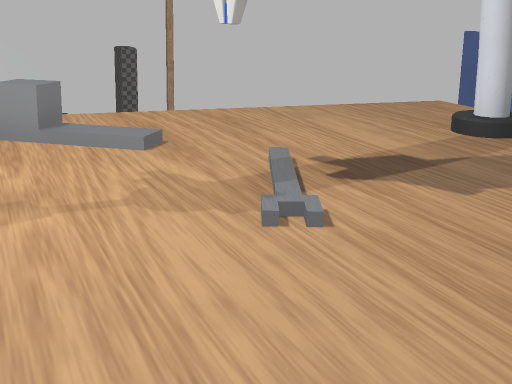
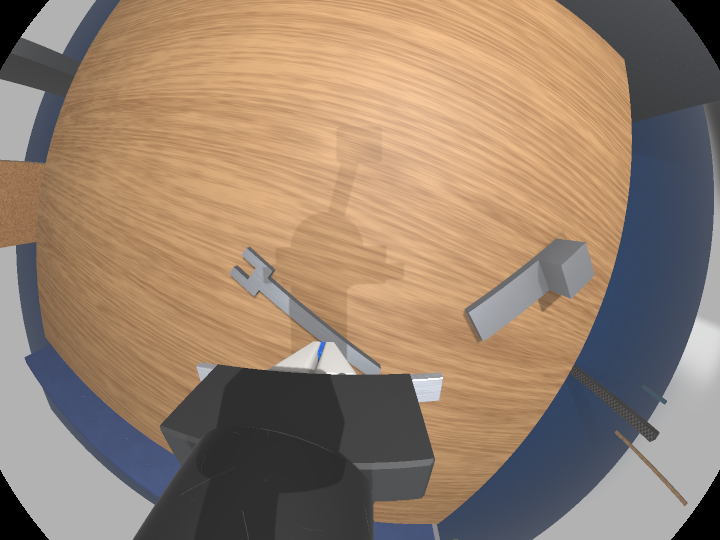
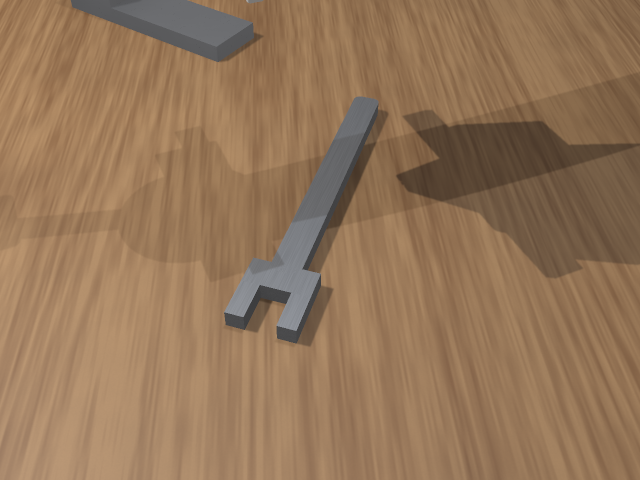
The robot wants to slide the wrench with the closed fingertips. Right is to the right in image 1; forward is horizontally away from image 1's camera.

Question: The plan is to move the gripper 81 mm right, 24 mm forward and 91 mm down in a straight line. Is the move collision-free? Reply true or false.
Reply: true
